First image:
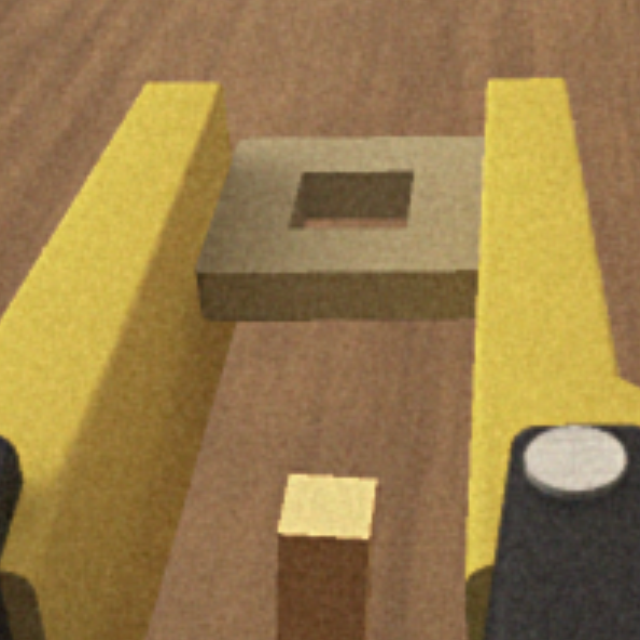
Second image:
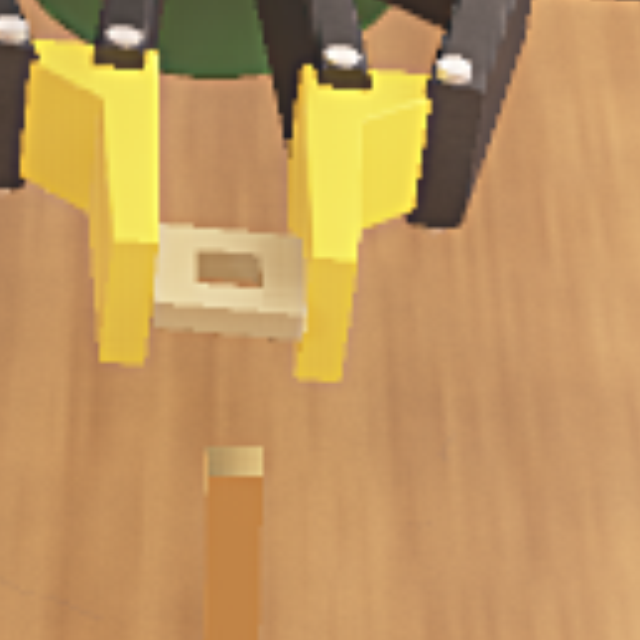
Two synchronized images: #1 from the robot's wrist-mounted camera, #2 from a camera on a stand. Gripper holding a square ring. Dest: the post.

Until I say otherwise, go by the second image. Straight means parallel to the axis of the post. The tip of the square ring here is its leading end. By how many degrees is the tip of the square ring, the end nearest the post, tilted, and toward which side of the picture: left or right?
5° to the left
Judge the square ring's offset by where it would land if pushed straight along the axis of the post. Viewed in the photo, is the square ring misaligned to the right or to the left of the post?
Left
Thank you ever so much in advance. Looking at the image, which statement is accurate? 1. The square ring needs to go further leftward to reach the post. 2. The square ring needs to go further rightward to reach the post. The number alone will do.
2
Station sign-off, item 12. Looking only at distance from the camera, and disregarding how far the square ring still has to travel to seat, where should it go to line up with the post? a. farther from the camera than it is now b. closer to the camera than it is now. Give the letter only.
b
